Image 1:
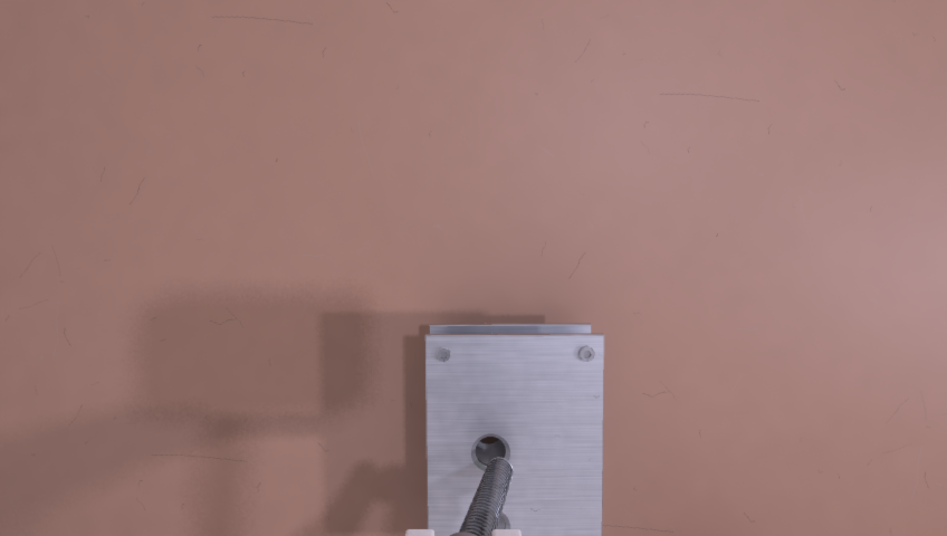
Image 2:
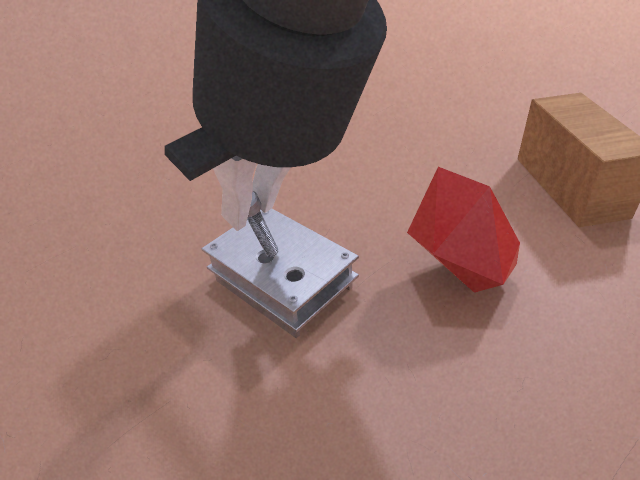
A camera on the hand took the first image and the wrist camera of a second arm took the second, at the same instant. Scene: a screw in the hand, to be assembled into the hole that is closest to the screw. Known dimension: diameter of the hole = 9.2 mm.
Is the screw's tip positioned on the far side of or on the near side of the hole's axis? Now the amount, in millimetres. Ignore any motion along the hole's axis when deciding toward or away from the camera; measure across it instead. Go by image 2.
Near side, 1 mm

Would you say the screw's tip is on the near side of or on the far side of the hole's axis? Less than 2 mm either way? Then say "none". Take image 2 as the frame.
none
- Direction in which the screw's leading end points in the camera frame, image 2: [0.21, 0.58, 0.78]
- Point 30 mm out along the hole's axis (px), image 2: [258, 215]
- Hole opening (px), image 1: [490, 453]
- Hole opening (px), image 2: [265, 256]
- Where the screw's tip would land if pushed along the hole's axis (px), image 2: [272, 256]

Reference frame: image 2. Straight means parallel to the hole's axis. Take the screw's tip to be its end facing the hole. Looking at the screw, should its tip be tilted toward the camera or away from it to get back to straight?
toward
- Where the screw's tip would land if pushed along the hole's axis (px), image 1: [499, 463]
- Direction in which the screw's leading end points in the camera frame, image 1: [0.25, -0.08, 0.96]
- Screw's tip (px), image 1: [500, 469]
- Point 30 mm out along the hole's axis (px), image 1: [497, 510]
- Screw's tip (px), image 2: [272, 251]
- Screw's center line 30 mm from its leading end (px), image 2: [255, 218]

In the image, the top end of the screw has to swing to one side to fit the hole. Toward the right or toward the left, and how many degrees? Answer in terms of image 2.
Toward the right, 11°

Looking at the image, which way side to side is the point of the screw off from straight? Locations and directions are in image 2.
Right
